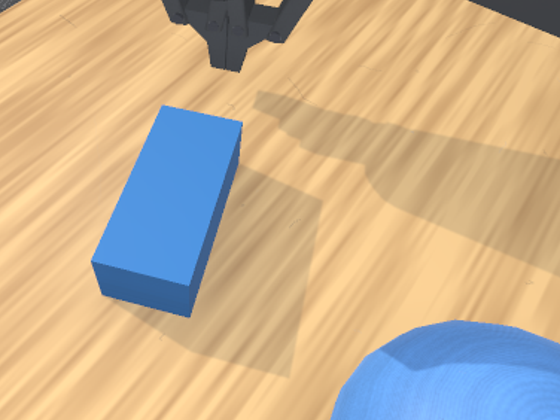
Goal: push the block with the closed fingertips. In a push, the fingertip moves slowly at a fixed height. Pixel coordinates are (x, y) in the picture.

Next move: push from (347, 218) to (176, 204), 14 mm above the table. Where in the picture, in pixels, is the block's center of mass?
(175, 205)

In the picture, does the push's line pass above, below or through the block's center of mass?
Through it

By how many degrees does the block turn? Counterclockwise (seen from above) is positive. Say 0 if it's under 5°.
0
